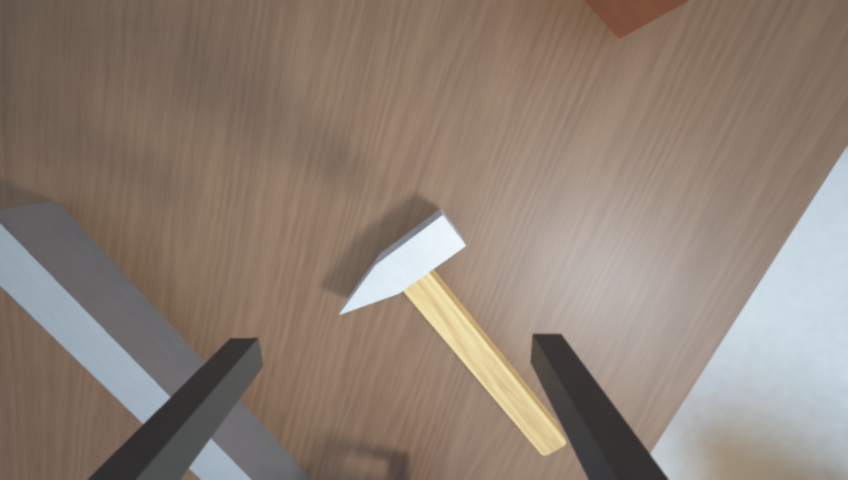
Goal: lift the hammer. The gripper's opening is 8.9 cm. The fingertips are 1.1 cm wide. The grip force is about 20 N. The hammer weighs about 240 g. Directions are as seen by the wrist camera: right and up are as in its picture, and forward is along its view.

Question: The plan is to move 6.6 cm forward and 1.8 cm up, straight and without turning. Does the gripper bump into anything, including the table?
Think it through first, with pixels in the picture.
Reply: Path of the gripper's tip: (396, 346) to (406, 273)
Height above the table: 9.5 cm to 2.7 cm
Nothing is in the way.
Answer: No
